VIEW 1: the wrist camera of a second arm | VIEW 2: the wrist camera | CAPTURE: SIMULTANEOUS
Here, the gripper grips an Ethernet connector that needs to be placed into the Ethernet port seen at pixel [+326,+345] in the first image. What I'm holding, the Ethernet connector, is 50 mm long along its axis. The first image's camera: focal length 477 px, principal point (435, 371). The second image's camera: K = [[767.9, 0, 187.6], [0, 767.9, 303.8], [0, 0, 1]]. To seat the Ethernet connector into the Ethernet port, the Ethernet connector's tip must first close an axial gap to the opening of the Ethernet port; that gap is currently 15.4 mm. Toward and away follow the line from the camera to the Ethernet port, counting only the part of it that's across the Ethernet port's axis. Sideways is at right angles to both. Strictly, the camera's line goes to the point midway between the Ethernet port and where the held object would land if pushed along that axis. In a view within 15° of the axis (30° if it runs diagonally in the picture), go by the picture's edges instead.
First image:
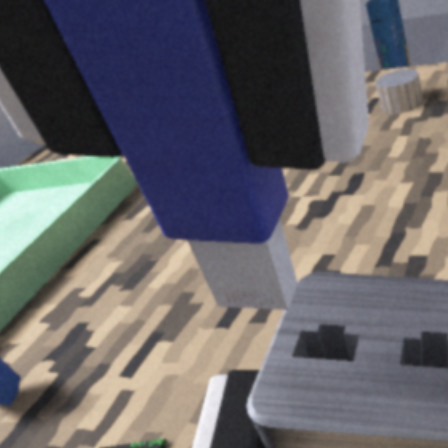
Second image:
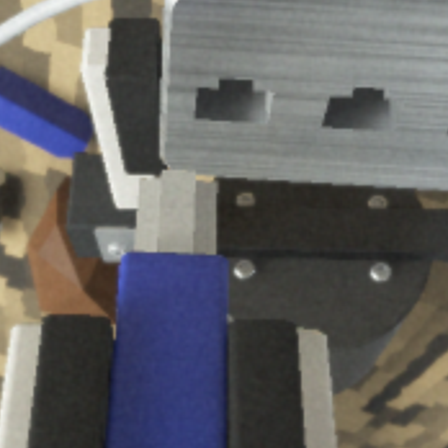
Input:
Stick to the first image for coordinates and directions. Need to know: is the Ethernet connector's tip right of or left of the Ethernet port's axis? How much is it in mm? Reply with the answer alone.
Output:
Left, 8.8 mm
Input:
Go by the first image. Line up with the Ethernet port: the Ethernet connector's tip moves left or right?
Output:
Right
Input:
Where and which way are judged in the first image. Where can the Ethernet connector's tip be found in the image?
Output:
(259, 295)
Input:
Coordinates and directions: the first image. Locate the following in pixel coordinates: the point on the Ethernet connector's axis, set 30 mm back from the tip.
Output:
(190, 107)
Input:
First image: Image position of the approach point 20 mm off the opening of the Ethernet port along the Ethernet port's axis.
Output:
(306, 264)
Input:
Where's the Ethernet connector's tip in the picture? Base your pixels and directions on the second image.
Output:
(178, 192)
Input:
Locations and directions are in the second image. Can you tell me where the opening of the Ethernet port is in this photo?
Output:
(233, 106)
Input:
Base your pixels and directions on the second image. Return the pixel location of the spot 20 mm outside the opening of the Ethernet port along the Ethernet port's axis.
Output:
(233, 206)
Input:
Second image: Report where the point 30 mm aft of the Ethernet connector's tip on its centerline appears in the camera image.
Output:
(169, 369)
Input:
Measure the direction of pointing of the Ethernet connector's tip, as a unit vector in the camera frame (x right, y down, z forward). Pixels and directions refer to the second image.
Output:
[0.03, -0.87, 0.50]
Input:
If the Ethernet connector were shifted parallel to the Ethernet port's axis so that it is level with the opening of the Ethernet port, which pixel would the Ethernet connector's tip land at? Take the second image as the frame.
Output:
(181, 117)
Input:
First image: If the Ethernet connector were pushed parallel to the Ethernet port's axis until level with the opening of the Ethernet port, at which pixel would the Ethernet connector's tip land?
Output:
(281, 355)
